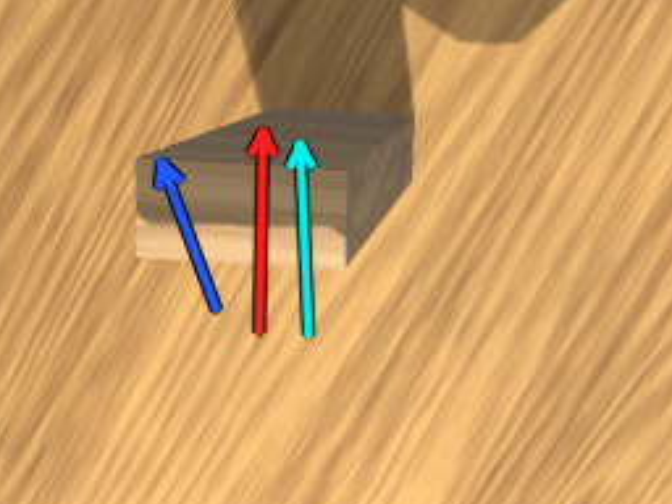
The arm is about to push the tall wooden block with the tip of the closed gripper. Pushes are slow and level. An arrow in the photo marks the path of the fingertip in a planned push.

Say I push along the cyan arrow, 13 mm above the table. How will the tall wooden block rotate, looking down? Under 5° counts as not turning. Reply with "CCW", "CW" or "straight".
CW
